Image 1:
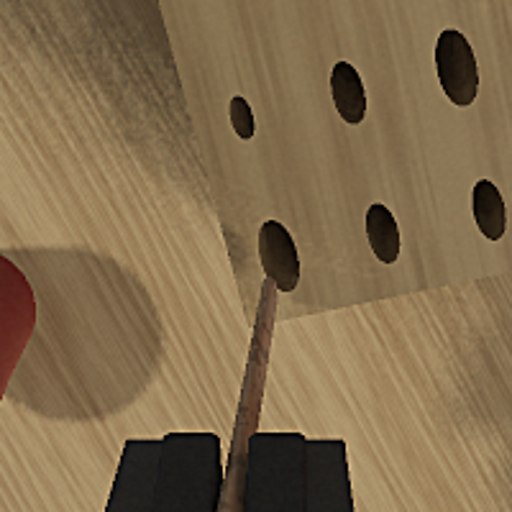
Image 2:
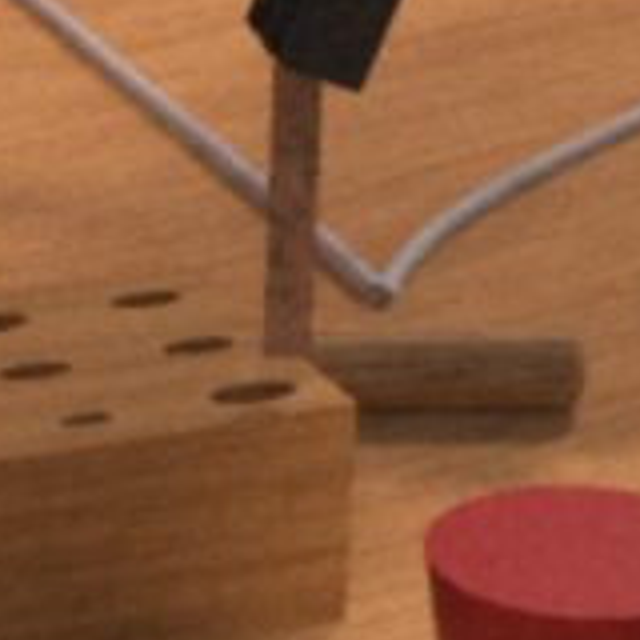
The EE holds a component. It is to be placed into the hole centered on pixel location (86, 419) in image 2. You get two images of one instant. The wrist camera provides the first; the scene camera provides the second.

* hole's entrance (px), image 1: (241, 118)
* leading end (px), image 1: (269, 295)
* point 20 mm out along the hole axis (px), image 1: (226, 152)
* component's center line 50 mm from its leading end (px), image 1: (233, 496)
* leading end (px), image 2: (286, 354)
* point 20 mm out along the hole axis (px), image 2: (88, 286)
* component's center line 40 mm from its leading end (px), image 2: (297, 85)
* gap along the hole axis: 6 mm
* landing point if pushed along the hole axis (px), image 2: (285, 394)
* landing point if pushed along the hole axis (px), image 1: (272, 279)
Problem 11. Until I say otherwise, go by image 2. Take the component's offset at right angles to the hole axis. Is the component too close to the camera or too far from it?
Too far
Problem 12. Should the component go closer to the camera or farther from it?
Closer
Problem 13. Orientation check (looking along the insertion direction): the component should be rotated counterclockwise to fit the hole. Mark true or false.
True
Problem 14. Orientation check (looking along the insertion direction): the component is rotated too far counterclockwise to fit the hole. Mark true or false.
False
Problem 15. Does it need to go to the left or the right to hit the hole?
left
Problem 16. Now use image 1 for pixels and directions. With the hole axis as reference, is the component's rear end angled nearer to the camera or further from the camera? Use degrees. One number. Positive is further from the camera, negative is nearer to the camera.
0
